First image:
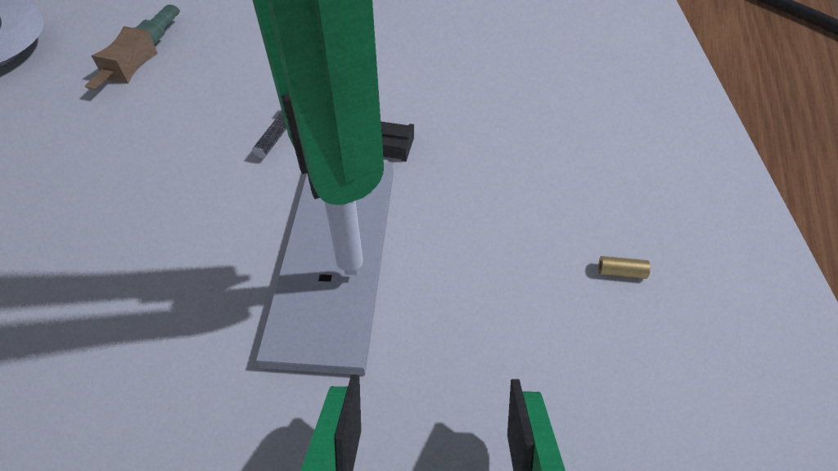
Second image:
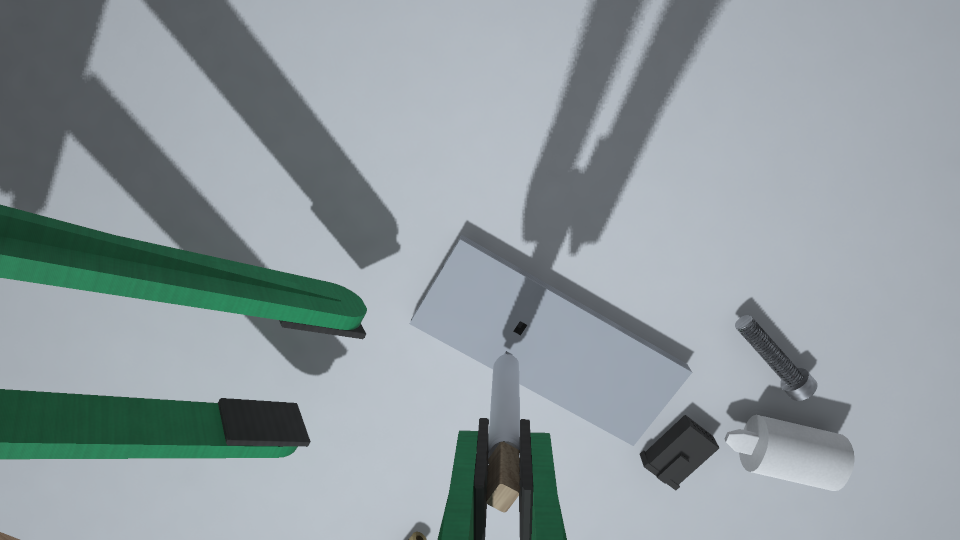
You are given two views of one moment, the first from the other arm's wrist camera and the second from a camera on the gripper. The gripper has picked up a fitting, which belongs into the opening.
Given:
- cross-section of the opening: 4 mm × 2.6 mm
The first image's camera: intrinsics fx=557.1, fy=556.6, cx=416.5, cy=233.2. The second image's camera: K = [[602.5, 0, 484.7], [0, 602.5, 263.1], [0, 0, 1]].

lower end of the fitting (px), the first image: (351, 271)
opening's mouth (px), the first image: (325, 277)
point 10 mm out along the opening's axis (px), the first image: (320, 260)
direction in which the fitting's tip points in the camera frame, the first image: [0.00, 0.61, 0.79]
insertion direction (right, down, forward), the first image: [0.01, 0.61, 0.79]
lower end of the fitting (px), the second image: (506, 357)
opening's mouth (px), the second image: (520, 328)
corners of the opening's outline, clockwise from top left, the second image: (520, 321), (527, 325), (520, 335), (513, 331)
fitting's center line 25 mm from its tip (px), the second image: (505, 401)
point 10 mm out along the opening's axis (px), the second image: (520, 342)
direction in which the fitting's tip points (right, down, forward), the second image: [0.04, -0.33, 0.94]
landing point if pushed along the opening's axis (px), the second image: (506, 351)
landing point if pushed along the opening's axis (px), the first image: (352, 278)
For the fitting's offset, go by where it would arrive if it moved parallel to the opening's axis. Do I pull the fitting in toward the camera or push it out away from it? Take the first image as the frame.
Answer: Push it out away from the camera, 2.6 mm.
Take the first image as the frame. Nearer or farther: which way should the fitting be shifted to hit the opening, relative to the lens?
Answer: Farther
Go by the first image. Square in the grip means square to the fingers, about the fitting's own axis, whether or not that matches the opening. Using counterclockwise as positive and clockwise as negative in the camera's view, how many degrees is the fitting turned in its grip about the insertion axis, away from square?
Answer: -30°
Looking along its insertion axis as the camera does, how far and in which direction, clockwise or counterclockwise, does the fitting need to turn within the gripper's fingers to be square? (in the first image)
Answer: It needs to turn 30° counterclockwise in the fingers.
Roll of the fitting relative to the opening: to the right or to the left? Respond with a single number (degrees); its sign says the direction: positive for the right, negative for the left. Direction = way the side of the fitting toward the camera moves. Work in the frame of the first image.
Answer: 0
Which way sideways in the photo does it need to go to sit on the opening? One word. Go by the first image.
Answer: left
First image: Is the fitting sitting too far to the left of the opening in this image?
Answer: No
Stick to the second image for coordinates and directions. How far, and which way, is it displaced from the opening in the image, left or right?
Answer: 4.4 mm left
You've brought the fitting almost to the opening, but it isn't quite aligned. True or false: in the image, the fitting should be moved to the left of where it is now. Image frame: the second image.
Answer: False
